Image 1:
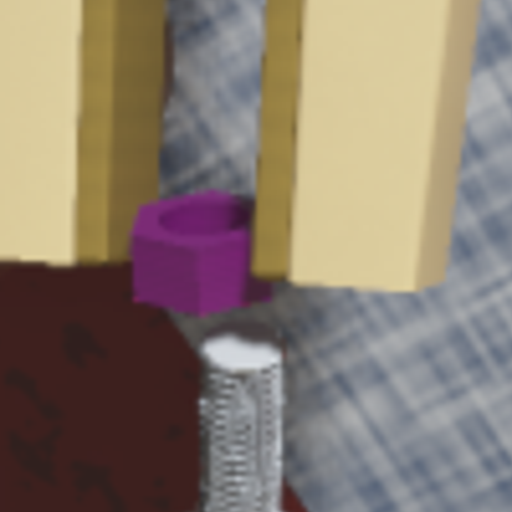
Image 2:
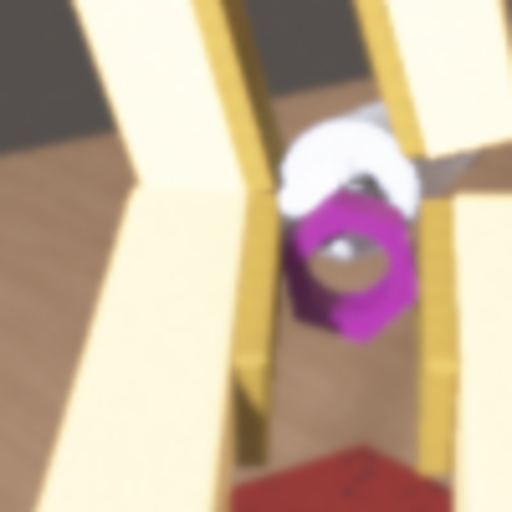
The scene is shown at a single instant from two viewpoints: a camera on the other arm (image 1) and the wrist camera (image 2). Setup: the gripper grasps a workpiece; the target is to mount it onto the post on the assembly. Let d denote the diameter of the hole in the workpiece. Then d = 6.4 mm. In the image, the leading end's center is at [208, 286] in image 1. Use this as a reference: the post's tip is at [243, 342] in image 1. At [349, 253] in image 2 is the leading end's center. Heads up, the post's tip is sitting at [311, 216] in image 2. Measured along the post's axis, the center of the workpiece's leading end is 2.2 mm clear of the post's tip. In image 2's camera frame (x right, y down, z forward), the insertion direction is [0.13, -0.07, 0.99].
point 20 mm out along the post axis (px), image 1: [252, 86]
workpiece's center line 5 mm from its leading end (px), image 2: [349, 273]
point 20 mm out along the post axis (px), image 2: [263, 248]
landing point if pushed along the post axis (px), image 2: [353, 249]
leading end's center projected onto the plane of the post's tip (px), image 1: [208, 313]
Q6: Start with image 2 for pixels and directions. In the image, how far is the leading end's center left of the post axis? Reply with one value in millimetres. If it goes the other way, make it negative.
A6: -3.3
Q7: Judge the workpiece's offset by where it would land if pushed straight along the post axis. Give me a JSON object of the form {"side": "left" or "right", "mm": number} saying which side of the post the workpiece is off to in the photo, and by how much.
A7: {"side": "right", "mm": 3.3}
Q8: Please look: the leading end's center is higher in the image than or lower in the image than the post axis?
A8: lower
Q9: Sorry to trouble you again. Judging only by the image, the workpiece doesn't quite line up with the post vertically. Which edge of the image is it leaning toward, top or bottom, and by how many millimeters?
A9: Bottom, 2.6 mm
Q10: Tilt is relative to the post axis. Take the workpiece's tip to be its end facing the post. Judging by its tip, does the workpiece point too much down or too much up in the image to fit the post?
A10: up
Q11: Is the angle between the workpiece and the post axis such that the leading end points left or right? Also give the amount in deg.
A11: left, 8 degrees
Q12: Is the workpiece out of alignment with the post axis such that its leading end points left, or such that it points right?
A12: left
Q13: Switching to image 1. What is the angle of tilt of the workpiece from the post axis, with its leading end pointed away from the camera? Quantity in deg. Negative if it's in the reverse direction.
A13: -12
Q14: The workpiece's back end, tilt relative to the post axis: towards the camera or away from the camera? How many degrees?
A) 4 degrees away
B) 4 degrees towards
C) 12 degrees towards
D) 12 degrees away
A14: D
